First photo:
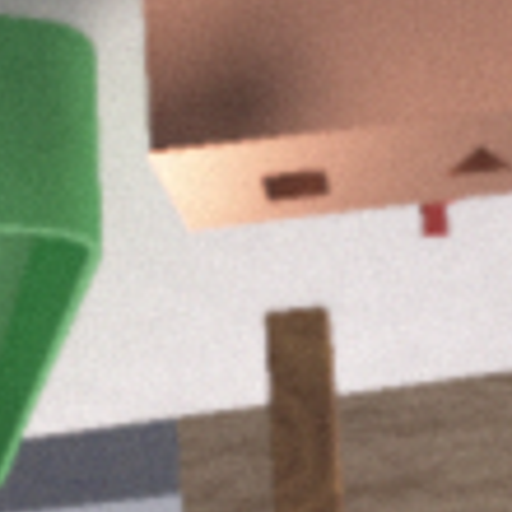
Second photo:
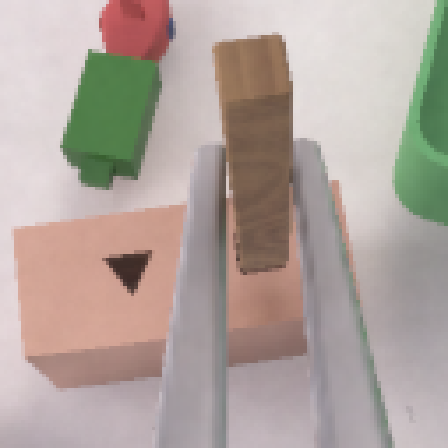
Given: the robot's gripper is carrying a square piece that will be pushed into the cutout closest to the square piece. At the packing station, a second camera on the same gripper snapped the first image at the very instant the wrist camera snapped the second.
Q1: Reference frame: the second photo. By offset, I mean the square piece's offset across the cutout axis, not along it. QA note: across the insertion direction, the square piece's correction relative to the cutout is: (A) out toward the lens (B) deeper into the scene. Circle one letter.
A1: B
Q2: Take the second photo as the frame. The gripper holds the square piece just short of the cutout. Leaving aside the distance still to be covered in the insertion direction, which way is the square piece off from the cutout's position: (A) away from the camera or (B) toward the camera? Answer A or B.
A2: B
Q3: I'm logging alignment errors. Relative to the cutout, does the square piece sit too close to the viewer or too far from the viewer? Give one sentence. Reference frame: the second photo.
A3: It sits too close to the viewer.
